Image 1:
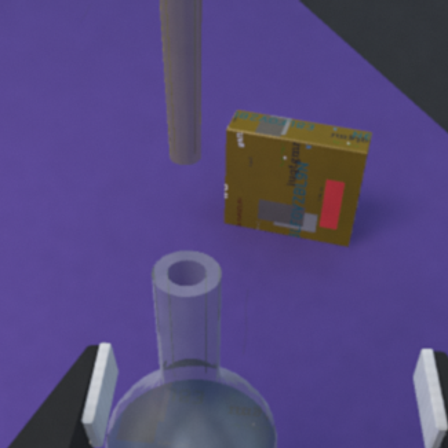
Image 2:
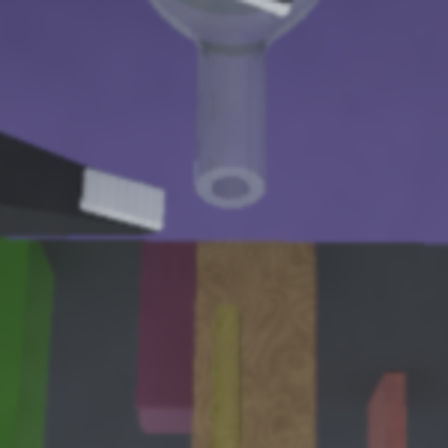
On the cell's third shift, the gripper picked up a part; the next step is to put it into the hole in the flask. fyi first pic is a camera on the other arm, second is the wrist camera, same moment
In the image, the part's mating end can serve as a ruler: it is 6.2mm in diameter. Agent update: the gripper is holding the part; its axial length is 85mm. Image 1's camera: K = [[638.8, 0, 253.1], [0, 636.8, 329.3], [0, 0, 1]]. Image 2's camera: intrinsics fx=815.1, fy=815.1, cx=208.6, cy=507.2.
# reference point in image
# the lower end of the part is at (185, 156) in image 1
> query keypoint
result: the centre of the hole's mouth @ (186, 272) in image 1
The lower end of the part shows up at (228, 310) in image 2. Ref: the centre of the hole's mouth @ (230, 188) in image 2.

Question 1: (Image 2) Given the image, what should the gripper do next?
It's lined up and straight, so push it straight in.
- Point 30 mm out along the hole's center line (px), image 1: (182, 130)
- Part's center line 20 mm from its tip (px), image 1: (181, 31)
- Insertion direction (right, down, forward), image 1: [-0.05, 0.69, 0.72]
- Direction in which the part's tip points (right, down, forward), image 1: [-0.05, 0.69, 0.72]
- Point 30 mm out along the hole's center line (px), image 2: (227, 333)
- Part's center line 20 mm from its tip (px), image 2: (226, 412)
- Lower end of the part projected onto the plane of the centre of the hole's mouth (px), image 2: (230, 189)
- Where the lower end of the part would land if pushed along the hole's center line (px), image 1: (188, 272)
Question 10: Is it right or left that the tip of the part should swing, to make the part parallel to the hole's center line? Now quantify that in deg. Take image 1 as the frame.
0°
